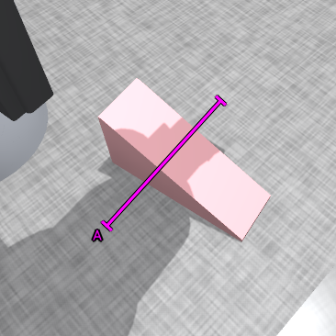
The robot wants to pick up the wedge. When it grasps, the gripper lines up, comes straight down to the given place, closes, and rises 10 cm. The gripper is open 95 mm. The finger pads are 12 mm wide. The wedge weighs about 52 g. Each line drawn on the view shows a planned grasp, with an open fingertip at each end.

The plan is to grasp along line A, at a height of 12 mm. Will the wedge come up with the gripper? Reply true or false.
true
